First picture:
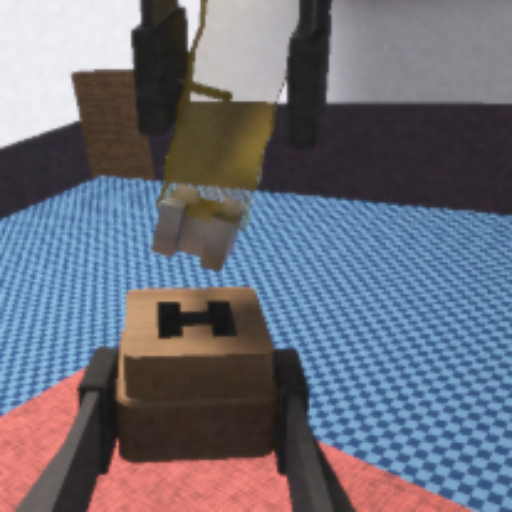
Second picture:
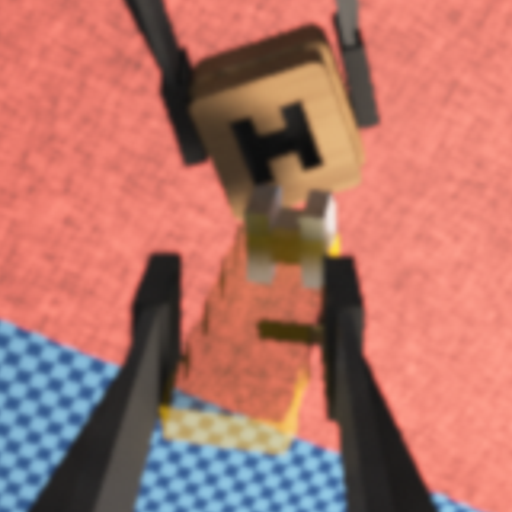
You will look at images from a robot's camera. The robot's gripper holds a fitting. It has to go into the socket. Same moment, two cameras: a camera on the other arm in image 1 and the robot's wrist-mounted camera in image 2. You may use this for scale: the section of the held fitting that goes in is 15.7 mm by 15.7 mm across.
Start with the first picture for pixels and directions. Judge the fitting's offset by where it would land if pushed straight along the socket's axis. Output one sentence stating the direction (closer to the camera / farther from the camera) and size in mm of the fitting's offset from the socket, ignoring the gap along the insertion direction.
The fitting is 12.7 mm farther from the camera.
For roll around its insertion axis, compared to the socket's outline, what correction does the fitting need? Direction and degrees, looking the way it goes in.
Counterclockwise 17°
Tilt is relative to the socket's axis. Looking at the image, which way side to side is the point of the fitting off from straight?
Left
